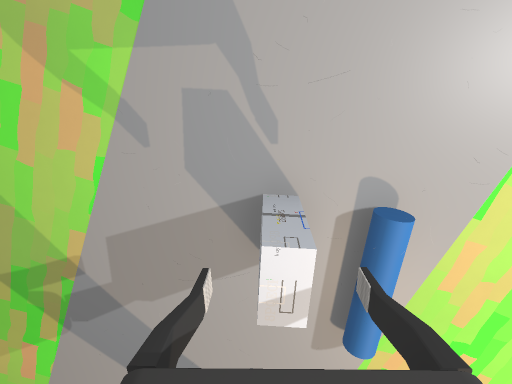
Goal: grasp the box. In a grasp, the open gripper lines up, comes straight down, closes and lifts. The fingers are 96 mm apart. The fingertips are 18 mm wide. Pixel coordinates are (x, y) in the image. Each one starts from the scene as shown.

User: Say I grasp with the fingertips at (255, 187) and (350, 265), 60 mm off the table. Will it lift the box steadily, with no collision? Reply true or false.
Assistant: false

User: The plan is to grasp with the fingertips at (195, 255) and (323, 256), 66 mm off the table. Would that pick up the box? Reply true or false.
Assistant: true

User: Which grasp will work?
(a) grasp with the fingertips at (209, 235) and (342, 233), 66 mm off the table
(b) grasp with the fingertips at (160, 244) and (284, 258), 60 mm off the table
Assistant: (a)
